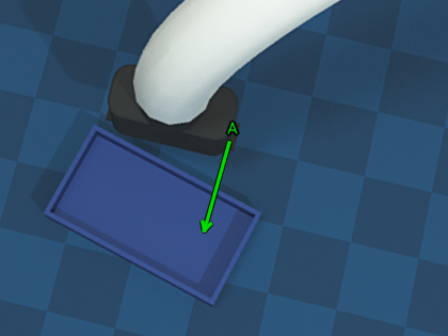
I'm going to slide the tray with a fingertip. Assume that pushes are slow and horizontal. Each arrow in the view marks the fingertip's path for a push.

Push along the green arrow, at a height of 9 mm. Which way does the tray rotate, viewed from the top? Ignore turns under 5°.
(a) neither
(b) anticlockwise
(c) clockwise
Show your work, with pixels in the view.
The push goes from (229, 142) to (204, 230).
In the view, it goes mostly down.
The center of mass is at (152, 215).
The push's line passes right of the center of mass.
Pushing down, right of the center of mass, turns it clockwise.
Answer: c
